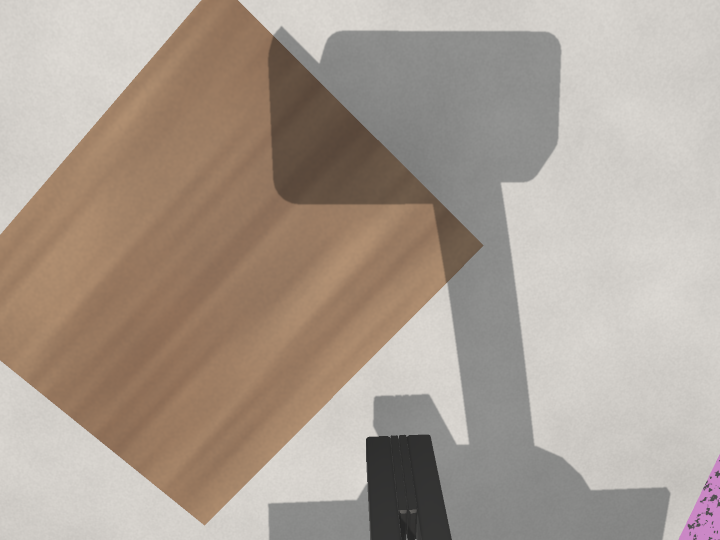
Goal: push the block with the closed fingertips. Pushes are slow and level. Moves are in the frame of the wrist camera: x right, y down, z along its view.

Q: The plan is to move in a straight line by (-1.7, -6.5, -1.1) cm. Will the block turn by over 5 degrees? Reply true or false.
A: true
